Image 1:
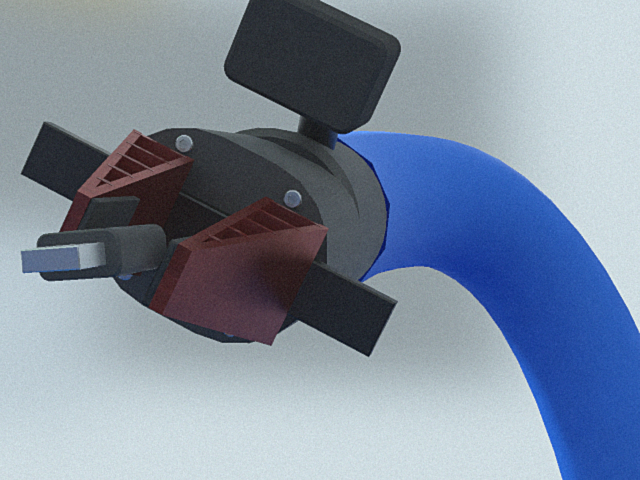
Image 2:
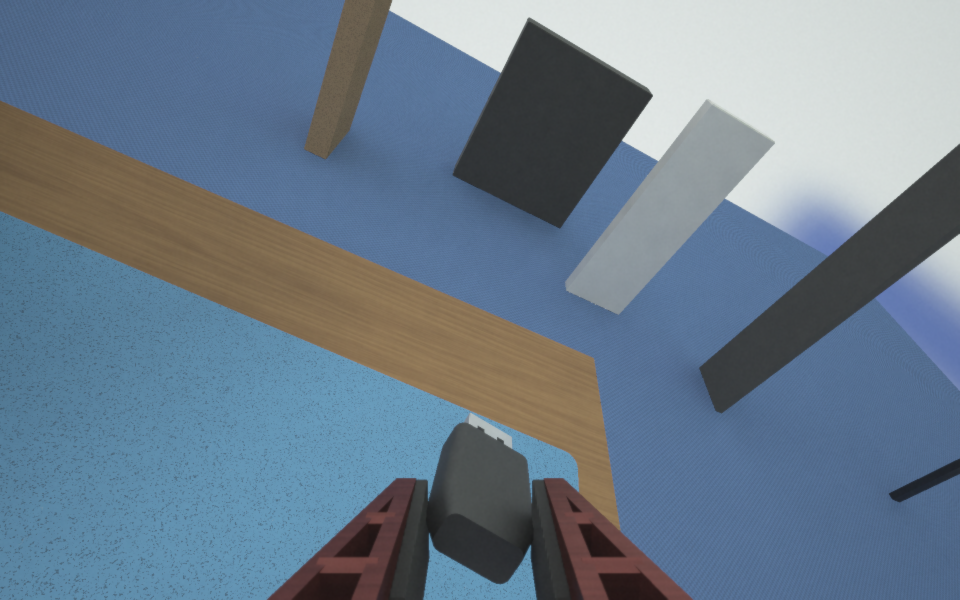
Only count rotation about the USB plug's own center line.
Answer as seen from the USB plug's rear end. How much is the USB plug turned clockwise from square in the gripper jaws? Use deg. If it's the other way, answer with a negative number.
+31
